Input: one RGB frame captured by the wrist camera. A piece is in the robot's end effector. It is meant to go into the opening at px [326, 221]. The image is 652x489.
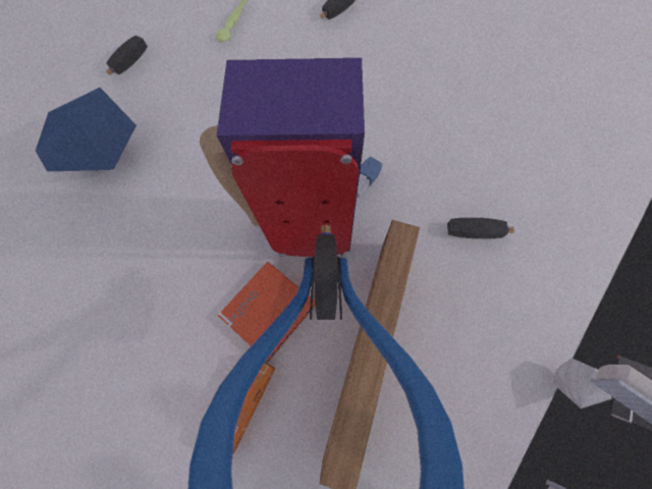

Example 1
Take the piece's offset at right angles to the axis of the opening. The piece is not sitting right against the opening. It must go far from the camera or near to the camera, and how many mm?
Far from the camera, by 12.0 mm.
